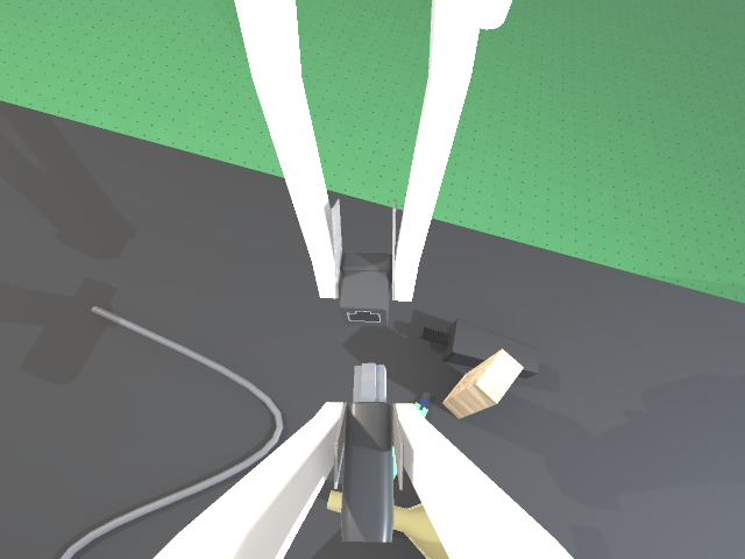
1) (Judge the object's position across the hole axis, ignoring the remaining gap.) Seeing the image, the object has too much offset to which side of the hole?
The right
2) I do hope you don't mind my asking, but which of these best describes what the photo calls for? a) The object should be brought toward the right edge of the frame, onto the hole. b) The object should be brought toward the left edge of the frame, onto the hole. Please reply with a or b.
b
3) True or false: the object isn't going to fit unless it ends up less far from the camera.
True
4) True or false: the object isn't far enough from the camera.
False
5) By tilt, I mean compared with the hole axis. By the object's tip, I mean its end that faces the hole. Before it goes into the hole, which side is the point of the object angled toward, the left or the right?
It's angled toward the left.
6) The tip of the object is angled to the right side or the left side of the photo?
It is angled to the left side.
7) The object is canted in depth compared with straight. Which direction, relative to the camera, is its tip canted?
Away from the camera
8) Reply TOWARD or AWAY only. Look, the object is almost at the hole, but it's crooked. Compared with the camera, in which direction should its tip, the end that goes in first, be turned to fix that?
TOWARD
